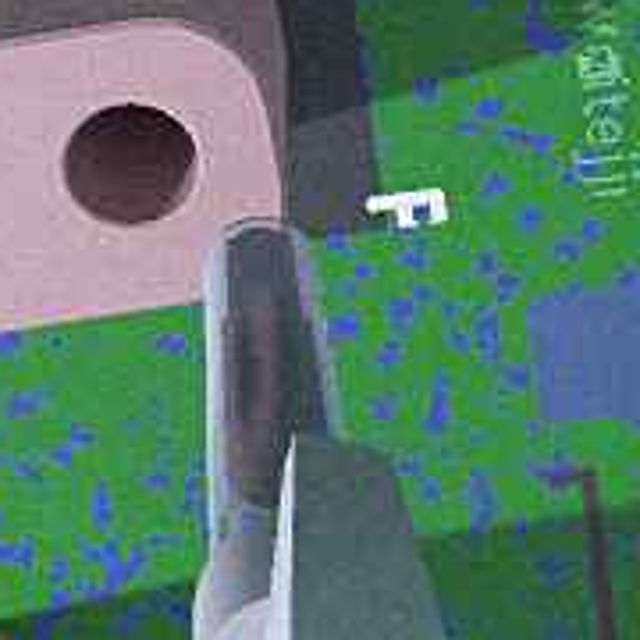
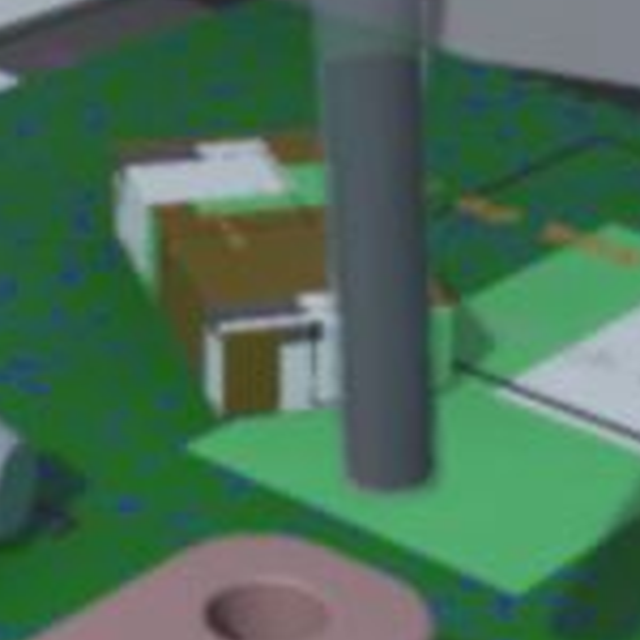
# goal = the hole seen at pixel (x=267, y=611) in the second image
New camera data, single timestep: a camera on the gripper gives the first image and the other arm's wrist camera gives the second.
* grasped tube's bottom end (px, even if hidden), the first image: (260, 267)
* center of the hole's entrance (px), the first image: (132, 166)
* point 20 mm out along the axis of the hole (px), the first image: (118, 267)
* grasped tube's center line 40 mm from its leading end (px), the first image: (277, 445)
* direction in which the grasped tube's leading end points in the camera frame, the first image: [-0.07, -0.19, 0.98]
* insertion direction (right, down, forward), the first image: [-0.04, -0.35, 0.94]
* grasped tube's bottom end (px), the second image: (391, 485)
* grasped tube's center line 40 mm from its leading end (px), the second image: (371, 78)
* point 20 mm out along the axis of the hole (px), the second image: (270, 432)
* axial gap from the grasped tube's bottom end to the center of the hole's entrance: 1.20 cm
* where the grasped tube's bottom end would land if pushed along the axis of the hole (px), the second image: (386, 589)
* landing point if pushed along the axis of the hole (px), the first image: (260, 207)

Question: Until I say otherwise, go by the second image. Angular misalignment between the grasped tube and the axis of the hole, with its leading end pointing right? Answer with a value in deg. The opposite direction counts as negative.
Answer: 5

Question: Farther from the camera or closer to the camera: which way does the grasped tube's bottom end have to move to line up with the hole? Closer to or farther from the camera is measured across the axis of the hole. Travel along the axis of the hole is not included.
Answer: closer

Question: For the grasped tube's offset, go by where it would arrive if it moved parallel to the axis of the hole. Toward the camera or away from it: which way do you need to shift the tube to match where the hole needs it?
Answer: Toward

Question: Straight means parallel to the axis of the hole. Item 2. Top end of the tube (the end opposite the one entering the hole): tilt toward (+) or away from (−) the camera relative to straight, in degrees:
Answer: -8°
